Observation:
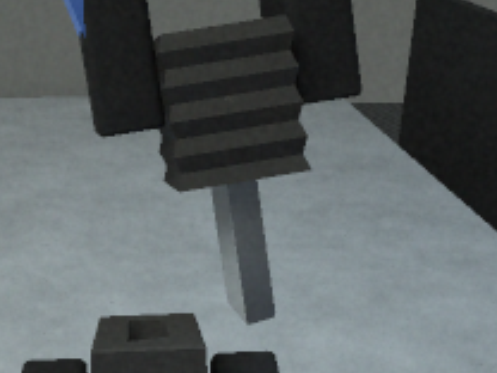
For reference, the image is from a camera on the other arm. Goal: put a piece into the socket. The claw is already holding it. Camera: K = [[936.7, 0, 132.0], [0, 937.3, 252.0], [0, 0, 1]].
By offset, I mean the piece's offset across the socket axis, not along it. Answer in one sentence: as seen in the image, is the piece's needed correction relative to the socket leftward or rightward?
Its needed correction is leftward.
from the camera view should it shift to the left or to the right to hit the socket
to the left
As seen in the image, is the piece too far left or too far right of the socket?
Too far right
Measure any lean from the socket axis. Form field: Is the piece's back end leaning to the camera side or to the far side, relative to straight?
The back end leans 4° to the camera side.
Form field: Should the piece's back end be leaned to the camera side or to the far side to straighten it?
The back end should be leaned 4° to the far side.
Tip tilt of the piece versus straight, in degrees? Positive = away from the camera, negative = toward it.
+4°
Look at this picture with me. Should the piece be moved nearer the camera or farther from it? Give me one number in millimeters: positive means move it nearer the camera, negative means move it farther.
+7 mm
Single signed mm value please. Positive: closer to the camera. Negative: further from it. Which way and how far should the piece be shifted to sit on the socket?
7
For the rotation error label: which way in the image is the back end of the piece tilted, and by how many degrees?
Left, 6°
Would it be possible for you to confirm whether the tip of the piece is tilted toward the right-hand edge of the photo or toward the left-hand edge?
It is tilted toward the right-hand edge.
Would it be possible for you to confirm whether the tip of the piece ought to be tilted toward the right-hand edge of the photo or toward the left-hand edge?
It ought to be tilted toward the left-hand edge.
